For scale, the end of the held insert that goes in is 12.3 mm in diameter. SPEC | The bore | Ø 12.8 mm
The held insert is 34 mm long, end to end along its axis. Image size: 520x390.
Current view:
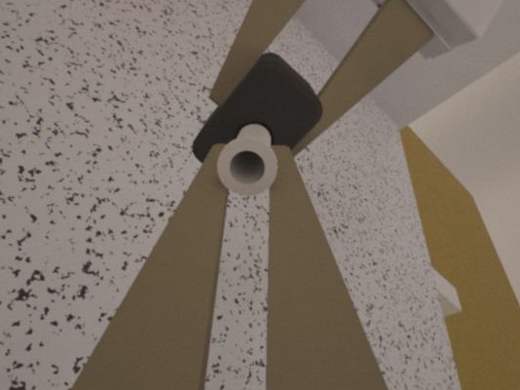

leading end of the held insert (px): [254, 140]
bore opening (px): [254, 139]
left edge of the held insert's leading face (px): [237, 138]
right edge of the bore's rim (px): [271, 142]
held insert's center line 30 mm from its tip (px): [248, 163]
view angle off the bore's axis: 18°
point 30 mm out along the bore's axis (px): [249, 172]
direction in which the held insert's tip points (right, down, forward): [-0.02, -0.28, 0.96]

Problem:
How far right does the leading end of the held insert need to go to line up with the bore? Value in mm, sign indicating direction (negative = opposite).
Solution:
0.0

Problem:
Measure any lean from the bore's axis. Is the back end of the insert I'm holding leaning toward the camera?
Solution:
Yes.

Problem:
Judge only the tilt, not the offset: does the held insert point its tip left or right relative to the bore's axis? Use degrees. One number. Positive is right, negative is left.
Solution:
1

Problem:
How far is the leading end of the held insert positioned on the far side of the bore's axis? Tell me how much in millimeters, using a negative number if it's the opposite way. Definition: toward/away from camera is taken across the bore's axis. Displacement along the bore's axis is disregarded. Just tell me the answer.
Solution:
0.0

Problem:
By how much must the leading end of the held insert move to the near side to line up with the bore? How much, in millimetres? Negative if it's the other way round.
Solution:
0.0
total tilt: 6°
